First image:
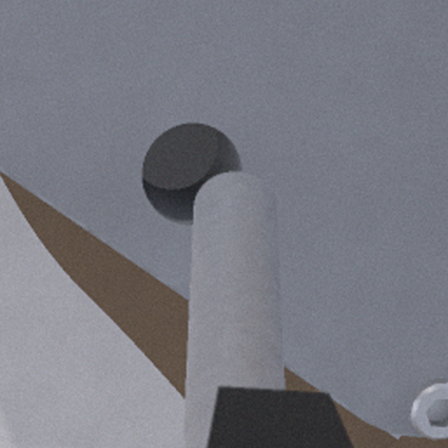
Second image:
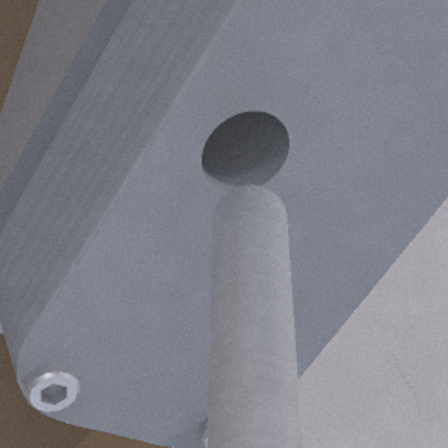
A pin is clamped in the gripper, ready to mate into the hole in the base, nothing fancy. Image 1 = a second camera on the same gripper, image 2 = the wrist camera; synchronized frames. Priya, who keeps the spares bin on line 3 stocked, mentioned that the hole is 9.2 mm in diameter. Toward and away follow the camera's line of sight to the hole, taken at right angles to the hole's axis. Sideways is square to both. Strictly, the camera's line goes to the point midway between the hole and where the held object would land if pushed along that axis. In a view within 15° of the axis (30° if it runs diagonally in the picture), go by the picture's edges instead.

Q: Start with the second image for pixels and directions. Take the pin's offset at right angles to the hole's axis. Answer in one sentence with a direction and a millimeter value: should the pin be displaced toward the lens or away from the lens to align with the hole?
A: It should be displaced 2.3 mm toward the lens.
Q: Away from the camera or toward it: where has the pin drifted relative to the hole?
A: Away from it
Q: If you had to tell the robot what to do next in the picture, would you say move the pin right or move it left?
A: I'd say move it right.
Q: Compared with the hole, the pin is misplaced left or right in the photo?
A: Left
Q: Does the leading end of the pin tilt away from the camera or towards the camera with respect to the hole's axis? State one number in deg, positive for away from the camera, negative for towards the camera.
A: +15
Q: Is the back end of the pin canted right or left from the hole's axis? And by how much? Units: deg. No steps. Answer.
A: Left, 13°
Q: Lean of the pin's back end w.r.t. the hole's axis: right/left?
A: Left
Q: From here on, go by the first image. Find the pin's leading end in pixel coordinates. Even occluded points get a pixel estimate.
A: (235, 204)
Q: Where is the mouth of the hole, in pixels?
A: (192, 175)
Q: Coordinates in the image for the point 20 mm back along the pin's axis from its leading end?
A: (235, 338)
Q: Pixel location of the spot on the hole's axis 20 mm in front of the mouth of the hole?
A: (224, 227)
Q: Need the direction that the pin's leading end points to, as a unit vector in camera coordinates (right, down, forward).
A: [0.00, -0.69, 0.73]
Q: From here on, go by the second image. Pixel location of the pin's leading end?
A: (249, 214)
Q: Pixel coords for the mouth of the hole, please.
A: (245, 152)
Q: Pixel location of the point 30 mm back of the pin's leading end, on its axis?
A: (253, 403)
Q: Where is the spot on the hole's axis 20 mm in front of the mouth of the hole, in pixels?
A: (314, 277)
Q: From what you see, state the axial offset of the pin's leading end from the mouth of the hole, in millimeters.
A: 5.7 mm
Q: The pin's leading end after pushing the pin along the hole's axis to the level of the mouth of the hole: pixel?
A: (232, 181)
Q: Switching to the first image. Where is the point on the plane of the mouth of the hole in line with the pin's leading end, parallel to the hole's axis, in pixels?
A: (225, 190)
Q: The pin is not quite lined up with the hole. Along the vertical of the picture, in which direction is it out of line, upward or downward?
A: Downward
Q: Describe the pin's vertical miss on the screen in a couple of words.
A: Too far down
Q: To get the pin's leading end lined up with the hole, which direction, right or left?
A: Left
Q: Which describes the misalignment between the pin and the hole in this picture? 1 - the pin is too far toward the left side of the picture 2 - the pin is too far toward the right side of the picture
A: 2
